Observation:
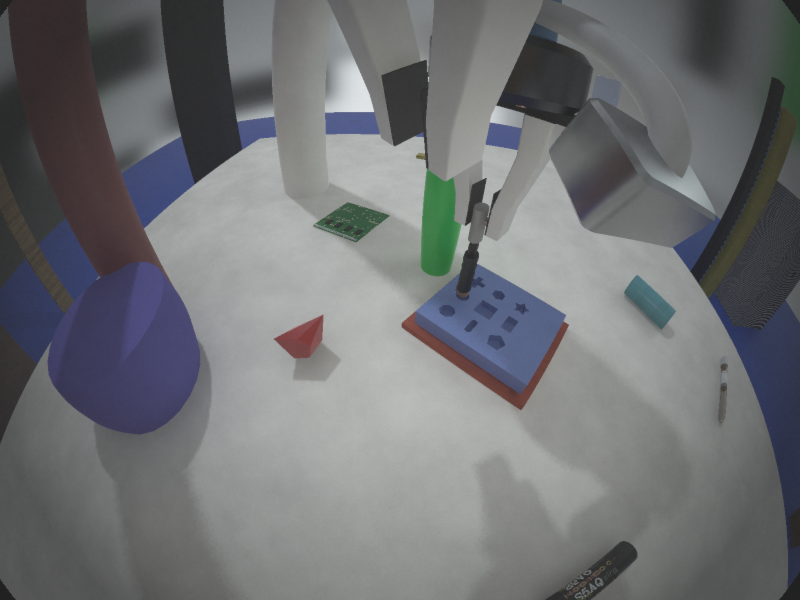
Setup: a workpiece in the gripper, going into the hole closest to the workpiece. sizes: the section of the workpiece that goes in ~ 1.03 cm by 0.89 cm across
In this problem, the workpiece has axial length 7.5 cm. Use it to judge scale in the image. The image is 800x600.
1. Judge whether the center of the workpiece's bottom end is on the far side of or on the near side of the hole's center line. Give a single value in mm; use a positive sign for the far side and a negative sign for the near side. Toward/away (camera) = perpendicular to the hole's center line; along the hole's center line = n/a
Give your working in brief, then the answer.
Tip at (462,293), hole at (462,295)
Gap along the axis ≈ 3.8 mm
Pushed straight in, it lands at (461,296)
Its miss has a component of 1.4 px to the near side
Scale that way ≈ 0.88 px/mm
Offset = 1.4 / 0.88 = 1.6 mm
Answer: -1.6
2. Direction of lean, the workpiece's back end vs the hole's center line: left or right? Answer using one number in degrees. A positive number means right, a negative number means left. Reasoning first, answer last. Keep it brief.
Tip at (462,293)
50 mm back along its center line: (474,240)
If it were straight, that would be at (475,240)
The difference has a component of 0.2 px left
At about 1.49 px/mm, that's 0.2 / 1.49 = 0.1 mm
Its back end leans asin(0.1 / 50) = 0° that way
Answer: 0
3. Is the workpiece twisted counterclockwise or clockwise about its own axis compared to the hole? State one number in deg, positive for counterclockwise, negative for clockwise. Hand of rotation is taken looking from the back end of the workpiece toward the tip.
8
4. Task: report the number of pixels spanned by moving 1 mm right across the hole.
1.3
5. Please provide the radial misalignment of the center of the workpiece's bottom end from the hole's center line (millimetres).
1.8
